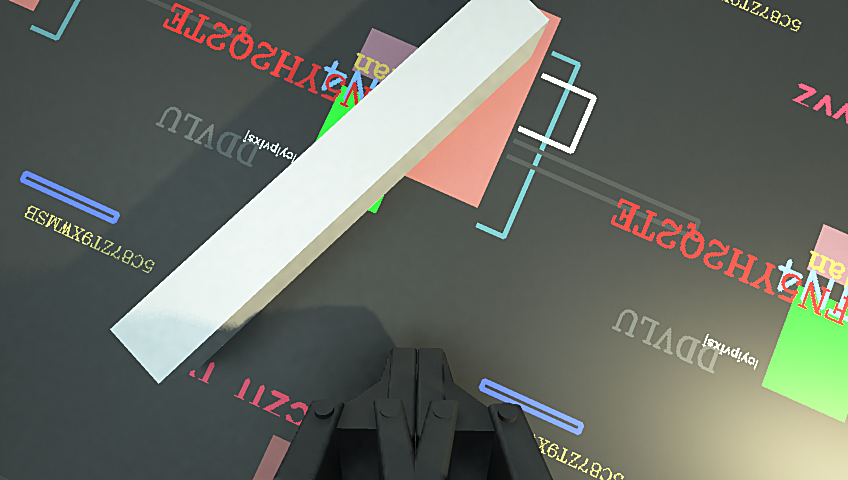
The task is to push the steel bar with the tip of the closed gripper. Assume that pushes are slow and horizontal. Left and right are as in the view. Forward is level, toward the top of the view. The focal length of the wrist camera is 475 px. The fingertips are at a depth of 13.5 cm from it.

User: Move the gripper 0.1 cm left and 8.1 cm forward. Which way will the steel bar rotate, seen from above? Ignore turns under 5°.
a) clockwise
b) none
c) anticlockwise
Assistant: c

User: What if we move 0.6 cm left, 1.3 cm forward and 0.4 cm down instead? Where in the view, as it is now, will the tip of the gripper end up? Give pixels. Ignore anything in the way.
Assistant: (396, 331)
